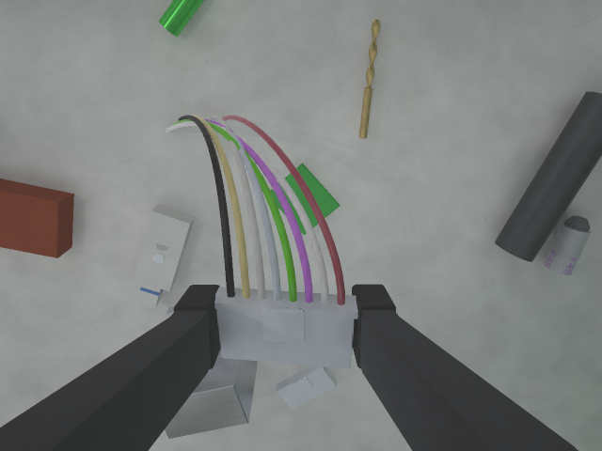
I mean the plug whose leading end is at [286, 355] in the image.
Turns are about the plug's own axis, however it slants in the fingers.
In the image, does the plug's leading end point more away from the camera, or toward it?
away

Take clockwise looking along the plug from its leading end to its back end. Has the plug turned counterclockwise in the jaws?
yes
